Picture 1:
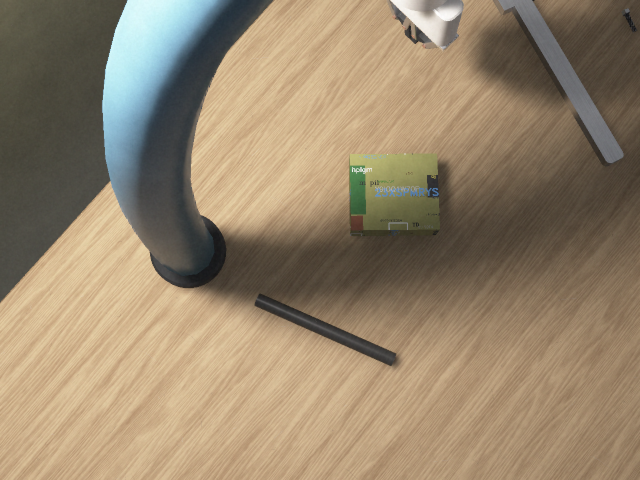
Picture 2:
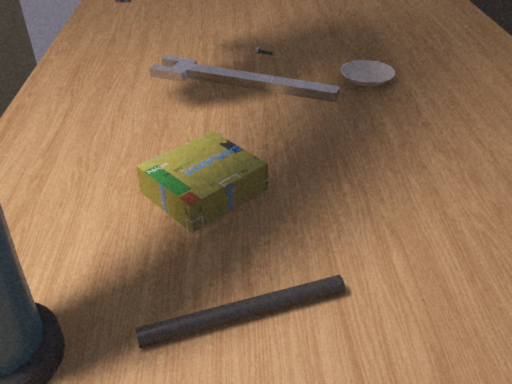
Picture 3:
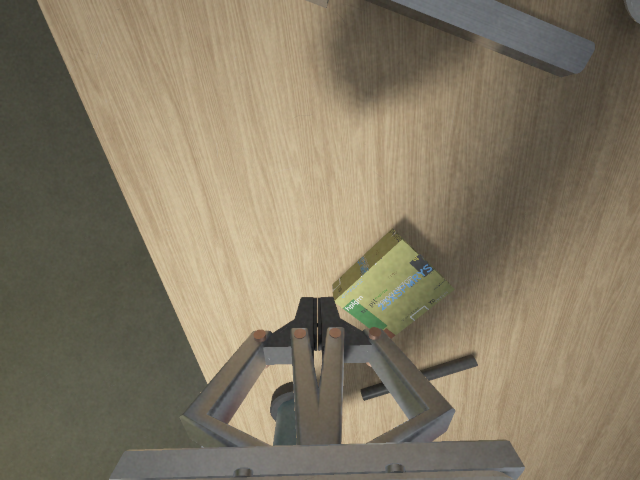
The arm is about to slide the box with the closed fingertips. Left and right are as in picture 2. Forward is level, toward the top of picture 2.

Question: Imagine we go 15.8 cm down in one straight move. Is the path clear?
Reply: Yes.
